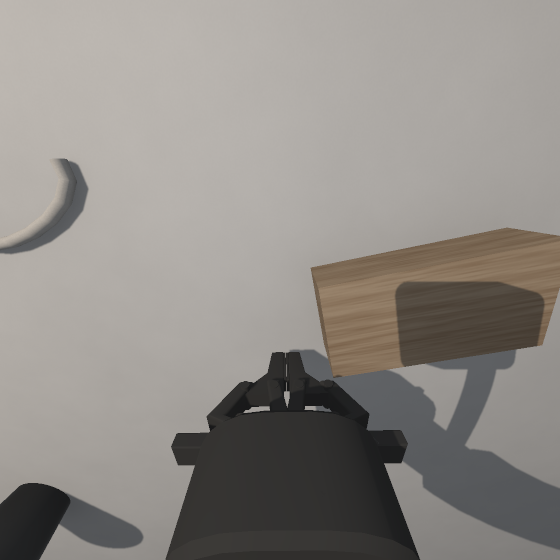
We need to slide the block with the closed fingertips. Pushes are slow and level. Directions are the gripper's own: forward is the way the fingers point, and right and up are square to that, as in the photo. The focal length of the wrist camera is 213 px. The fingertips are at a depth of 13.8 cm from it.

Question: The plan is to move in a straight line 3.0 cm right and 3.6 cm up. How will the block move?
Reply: It slides, and turns clockwise by about 15° (seen from above).
